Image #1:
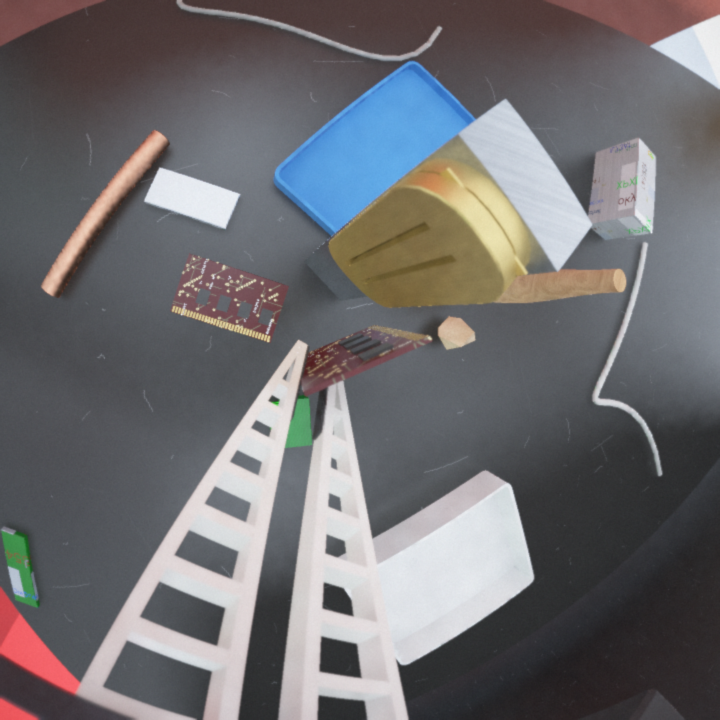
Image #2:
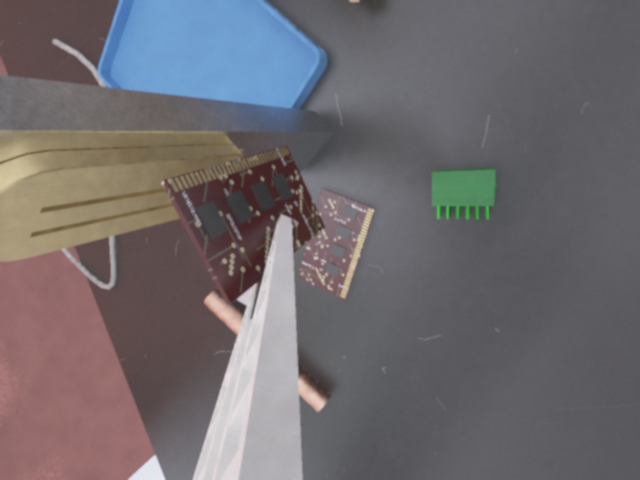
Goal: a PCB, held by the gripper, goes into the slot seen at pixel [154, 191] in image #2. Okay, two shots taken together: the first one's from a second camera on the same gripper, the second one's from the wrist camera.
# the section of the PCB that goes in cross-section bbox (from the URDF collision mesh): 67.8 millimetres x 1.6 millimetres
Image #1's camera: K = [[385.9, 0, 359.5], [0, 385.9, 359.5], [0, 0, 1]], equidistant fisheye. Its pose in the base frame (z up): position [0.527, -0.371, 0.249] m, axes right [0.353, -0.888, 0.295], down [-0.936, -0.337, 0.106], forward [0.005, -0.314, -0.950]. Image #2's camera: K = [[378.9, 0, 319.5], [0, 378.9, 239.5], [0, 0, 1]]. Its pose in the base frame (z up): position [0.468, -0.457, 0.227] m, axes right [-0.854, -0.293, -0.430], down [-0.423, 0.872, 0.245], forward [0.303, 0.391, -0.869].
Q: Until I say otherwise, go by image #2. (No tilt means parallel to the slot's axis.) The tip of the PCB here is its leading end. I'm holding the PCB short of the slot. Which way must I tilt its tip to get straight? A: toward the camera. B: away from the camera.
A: B
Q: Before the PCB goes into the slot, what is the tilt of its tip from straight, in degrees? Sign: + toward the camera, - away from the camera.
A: +18°
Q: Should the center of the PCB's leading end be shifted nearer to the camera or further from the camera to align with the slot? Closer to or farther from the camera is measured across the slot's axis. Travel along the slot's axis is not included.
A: Nearer
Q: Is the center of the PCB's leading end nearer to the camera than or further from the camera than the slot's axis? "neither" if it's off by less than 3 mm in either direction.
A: Further
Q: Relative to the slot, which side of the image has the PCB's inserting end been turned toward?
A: Right
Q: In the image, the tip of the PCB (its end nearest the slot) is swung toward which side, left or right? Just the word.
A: right
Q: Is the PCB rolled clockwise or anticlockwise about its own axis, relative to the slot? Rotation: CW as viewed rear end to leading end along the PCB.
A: Anticlockwise
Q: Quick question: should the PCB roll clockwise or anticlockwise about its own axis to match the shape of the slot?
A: Clockwise
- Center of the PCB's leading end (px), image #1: [396, 330]
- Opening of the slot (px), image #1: [396, 273]
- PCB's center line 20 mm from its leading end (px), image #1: [346, 352]
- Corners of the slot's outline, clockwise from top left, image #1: [361, 280], [449, 255], [455, 262], [364, 284]
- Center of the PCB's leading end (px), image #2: [237, 159]
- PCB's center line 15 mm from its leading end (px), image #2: [257, 199]
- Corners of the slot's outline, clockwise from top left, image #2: [45, 207], [224, 178], [221, 182], [43, 212]
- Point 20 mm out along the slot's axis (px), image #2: [193, 238]
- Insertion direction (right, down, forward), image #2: [-0.66, -0.75, 0.12]
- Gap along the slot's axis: 6.6 mm
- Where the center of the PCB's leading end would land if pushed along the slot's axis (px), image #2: [225, 145]
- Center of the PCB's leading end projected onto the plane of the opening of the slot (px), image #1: [409, 318]
